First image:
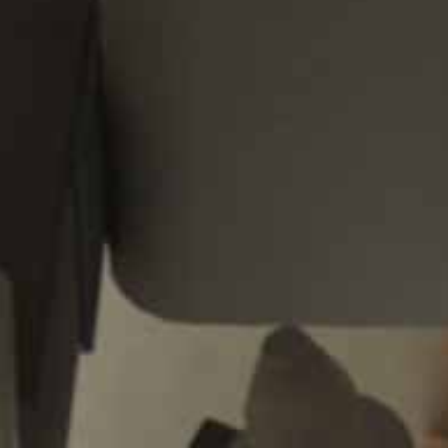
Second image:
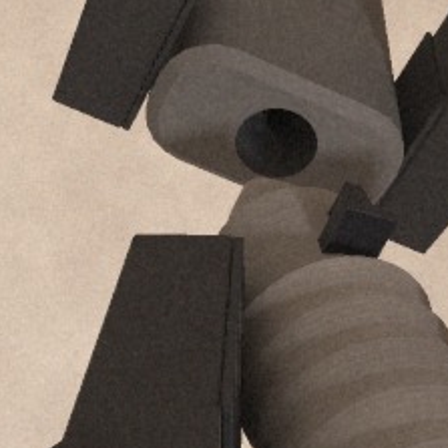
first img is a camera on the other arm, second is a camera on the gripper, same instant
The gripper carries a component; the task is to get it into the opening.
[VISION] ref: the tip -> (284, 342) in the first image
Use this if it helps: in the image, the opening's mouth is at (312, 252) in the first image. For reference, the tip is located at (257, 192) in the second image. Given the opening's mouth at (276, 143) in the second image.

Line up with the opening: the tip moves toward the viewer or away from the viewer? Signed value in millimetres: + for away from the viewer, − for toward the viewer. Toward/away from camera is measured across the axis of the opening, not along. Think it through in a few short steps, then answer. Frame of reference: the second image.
The second image: tip at (257, 192), opening at (276, 143)
The first image: tip at (284, 342), opening at (312, 252)
Let g be the gap along the axis, d the offset away from the second image's camera, and s the offset to the right in the second image
s ≈ -1.9 mm
In the second image it looks 5.5 mm out along the axis: 0.54 g + 0.84 d + 0.01 s = 5.5
In the first image it looks 7.3 mm out along the axis: 0.7 g - 0.67 d + 0.22 s = 7.3
Solving: g = 10.7 mm, d = -0.3 mm
=> 0.3
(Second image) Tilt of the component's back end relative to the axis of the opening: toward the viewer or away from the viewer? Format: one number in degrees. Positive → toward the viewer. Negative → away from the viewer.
3
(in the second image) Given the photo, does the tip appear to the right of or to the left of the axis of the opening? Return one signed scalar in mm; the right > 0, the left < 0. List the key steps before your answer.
Tip at (257, 192), opening at (276, 143)
Gap along the axis ≈ 10.7 mm
Pushed straight in, it lands at (260, 141)
Its miss has a component of 16.0 px to the left
Scale that way ≈ 8.27 px/mm
Offset = 16.0 / 8.27 = 1.9 mm
=> -1.9
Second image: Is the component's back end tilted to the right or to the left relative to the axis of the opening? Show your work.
Tip at (257, 192)
30 mm back along its center line: (340, 368)
If it were straight, that would be at (247, 384)
The difference has a component of 93.0 px to the right
At about 11.12 px/mm, that's 93.0 / 11.12 = 8.4 mm
Its back end leans asin(8.4 / 30) = 16° that way, so its tip points to the left
=> right
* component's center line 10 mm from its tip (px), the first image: (308, 437)
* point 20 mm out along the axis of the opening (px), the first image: (302, 425)
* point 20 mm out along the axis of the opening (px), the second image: (273, 245)
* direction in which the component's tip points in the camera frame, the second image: [-0.26, -0.43, 0.87]
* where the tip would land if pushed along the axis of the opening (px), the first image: (289, 246)
